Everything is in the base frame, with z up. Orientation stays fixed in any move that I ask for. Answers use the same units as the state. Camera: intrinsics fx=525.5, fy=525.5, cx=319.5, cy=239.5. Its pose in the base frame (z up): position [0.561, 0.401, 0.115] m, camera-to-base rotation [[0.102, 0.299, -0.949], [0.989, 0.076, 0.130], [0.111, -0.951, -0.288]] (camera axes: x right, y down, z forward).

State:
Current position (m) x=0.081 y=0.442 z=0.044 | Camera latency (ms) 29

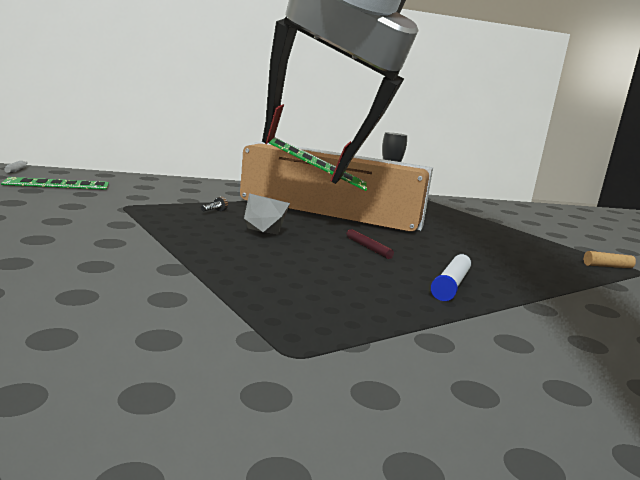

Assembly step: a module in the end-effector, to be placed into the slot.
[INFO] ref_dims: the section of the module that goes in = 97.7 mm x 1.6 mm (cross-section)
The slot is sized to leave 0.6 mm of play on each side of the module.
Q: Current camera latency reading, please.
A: 29 ms
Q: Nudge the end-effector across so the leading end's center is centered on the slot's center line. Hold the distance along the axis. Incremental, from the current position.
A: x=-0.001 y=-0.002 z=-0.008
